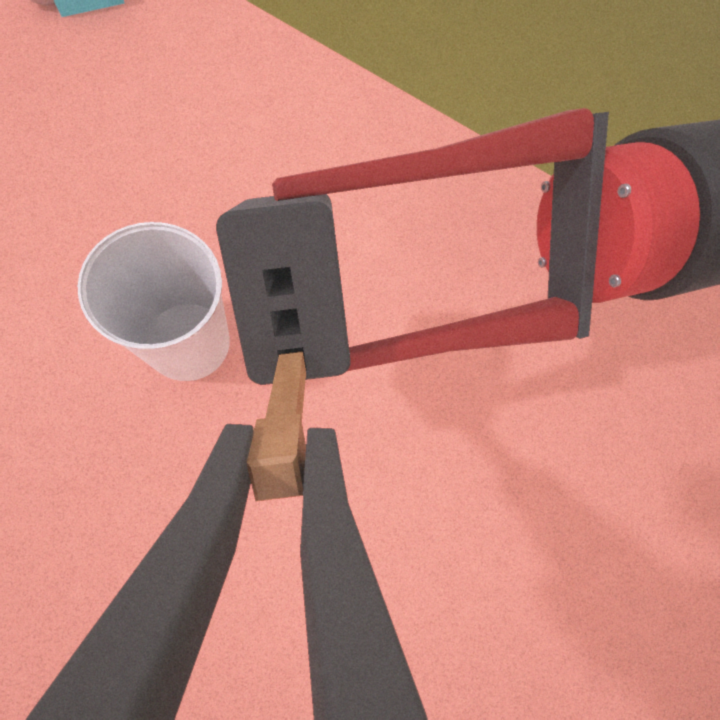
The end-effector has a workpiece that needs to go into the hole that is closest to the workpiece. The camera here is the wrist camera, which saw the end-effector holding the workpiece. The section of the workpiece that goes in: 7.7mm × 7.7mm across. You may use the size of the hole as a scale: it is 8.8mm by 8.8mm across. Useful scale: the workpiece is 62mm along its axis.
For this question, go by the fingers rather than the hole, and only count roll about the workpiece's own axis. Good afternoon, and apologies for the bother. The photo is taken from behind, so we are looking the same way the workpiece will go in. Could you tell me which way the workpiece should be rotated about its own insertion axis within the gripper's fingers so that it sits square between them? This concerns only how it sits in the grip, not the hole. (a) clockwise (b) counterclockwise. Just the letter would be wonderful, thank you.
a

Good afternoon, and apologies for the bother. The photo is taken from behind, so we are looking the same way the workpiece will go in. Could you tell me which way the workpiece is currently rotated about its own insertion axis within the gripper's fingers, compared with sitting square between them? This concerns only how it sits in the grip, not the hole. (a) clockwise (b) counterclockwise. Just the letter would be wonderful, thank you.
b
